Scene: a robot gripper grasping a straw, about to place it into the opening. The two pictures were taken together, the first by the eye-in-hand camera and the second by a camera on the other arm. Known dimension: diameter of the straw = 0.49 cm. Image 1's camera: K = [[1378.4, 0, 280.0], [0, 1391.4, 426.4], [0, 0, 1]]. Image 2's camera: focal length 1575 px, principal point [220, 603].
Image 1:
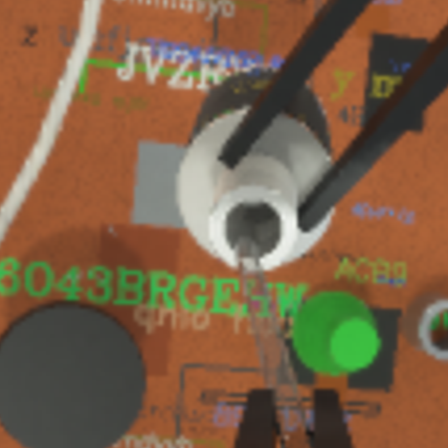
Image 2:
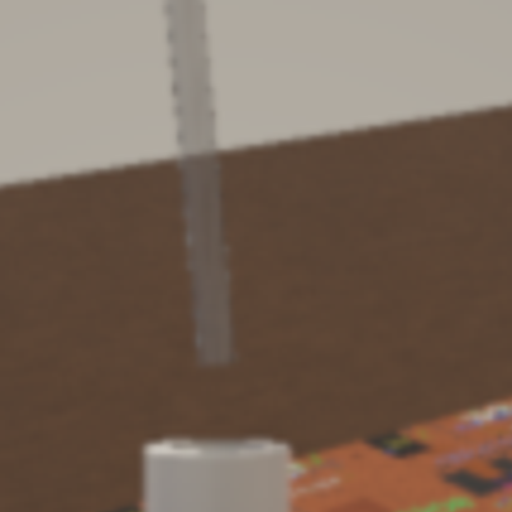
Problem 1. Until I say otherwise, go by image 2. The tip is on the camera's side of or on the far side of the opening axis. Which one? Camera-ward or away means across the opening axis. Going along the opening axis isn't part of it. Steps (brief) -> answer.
Image 2: tip at [217, 363], opening at [217, 446]
Image 1: tip at [245, 250], opening at [253, 229]
Let g be the gap along the axis, d the offset away from image 2's camera, and s the offset to the right in image 2
s ≈ 0.0 mm
In image 2 it looks 10.7 mm out along the axis: 1.0 g + 0.08 d = 10.7
In image 1 it looks 4.4 mm out along the axis: 0.26 g + 0.79 d - 0.56 s = 4.4
Solving: g = 10.5 mm, d = 2.1 mm
Final answer: Far side
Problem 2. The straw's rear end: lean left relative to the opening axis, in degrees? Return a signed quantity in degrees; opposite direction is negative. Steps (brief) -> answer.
Tip at [217, 363]
30 mm back along its center line: [195, 122]
If it were straight, that would be at [217, 122]
The difference has a component of 22.1 px left
At about 7.89 px/mm, that's 22.1 / 7.89 = 2.8 mm
Its rear end leans asin(2.8 / 30) = 5° that way, so its tip points right
Final answer: +5
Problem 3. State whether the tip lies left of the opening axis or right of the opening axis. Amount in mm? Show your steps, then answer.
Tip at [217, 363], opening at [217, 446]
Gap along the axis ≈ 10.6 mm
Pushed straight in, it lands at [217, 445]
Its miss has a component of 0.2 px left
Scale that way ≈ 7.62 px/mm
Offset = 0.2 / 7.62 = 0.0 mm
Final answer: 0.0 mm
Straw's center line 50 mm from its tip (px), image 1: [267, 334]
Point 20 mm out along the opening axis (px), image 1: [250, 255]
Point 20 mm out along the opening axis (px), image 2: [217, 288]
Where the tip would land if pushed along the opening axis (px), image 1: [246, 237]
